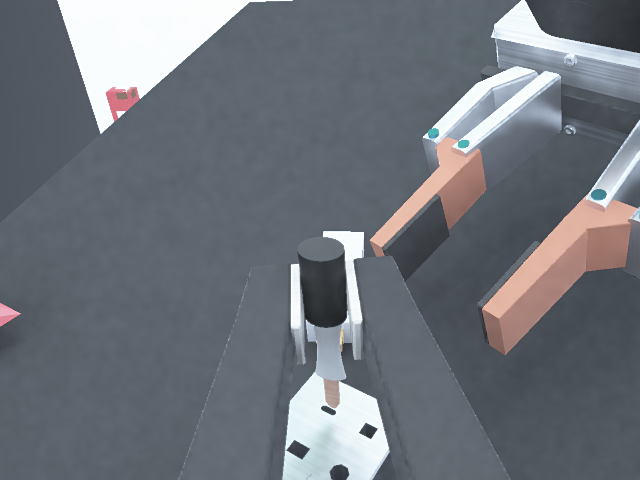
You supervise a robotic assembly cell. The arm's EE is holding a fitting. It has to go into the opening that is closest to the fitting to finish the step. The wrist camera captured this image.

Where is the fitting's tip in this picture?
(333, 407)
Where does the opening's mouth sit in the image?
(328, 410)
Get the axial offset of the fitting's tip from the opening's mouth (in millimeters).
4 mm
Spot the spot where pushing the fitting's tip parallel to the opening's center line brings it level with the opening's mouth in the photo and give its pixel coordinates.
(334, 417)
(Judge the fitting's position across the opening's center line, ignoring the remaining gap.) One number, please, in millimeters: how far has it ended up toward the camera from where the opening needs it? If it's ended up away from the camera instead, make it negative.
+3 mm
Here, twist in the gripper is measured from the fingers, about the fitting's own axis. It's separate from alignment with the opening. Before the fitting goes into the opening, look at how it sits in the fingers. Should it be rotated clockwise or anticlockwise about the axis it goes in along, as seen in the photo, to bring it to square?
It should be rotated anticlockwise.
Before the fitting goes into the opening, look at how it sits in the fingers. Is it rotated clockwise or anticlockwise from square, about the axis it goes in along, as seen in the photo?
It's rotated clockwise from square.
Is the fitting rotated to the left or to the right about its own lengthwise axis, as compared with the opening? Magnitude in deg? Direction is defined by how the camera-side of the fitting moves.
right, 17 degrees
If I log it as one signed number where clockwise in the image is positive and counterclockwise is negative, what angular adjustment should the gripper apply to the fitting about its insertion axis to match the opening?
17°
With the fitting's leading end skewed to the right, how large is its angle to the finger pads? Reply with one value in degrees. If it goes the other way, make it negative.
0
